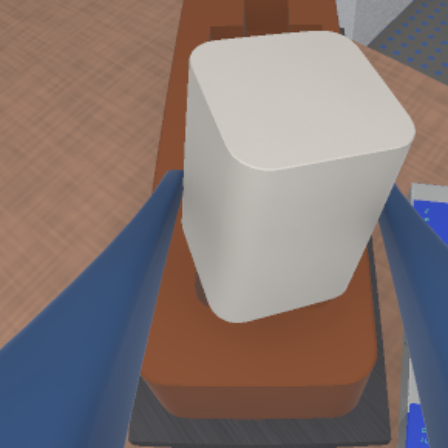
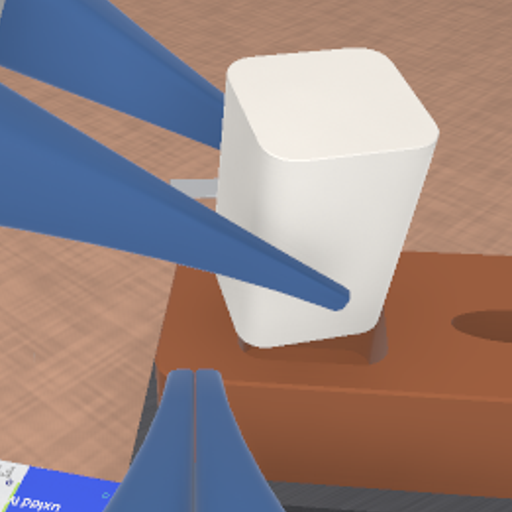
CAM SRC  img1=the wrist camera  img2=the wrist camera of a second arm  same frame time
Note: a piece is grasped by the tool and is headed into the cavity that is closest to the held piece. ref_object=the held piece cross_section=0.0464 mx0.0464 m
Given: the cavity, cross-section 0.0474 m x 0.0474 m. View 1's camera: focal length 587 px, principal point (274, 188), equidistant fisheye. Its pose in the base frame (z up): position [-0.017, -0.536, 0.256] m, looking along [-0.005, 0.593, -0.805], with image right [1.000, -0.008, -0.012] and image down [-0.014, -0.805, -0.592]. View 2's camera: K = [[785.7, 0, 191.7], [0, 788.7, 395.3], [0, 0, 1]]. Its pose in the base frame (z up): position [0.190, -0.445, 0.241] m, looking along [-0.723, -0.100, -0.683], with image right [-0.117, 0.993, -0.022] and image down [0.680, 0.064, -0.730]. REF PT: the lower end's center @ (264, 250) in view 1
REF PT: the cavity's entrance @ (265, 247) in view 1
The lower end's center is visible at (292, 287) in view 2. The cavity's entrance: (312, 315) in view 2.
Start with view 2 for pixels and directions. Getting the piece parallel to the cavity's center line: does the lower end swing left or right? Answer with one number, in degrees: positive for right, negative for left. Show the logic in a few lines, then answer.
Lower end at (292, 287)
50 mm back along its center line: (318, 156)
If it were straight, that would be at (304, 140)
The difference has a component of 15.7 px right
At about 3.64 px/mm, that's 15.7 / 3.64 = 4.3 mm
Its upper end leans asin(4.3 / 50) = 5° that way, so its lower end points left
Answer: 5
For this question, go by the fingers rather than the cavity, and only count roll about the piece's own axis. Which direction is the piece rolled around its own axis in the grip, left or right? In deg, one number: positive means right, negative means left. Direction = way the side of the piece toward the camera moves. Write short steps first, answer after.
Across its lower end, its midline runs from (223, 297) to (359, 278)
Square in the fingers, that would run from (221, 279) to (364, 296)
So it's rolled about 21° right
Answer: 21
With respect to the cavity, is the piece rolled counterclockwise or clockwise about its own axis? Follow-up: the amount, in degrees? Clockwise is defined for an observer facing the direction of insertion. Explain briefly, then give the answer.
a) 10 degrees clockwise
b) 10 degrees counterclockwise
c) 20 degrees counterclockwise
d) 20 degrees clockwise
Across its lower end, its midline runs from (223, 297) to (359, 278)
Matched to the cavity, that would run from (221, 279) to (364, 295)
So it's rolled about 20° counterclockwise
Answer: c
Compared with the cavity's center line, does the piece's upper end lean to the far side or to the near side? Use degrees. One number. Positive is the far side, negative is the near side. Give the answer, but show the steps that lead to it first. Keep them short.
Lower end at (292, 287)
50 mm back along its center line: (318, 156)
If it were straight, that would be at (304, 140)
The difference has a component of 12.6 px to the near side
At about 1.65 px/mm, that's 12.6 / 1.65 = 7.6 mm
Its upper end leans asin(7.6 / 50) = 9° that way, so its lower end points to the far side
Answer: -9
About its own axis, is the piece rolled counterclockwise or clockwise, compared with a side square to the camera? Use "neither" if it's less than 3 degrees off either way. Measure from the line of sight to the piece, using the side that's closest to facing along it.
Counterclockwise
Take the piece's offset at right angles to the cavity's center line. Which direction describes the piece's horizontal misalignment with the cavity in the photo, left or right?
Left
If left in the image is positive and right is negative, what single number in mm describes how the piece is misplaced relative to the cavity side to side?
+7.2 mm
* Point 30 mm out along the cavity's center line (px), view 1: (263, 197)
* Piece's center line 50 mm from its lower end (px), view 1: (289, 139)
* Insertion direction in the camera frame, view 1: [0.01, 0.59, 0.81]
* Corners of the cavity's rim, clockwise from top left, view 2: (246, 271), (381, 278), (389, 367), (236, 357)
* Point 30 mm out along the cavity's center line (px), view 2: (320, 237)
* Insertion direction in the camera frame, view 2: [0.02, 0.73, 0.68]
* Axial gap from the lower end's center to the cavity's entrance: 10.7 mm
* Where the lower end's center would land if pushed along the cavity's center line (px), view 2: (290, 314)
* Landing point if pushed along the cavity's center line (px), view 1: (265, 266)
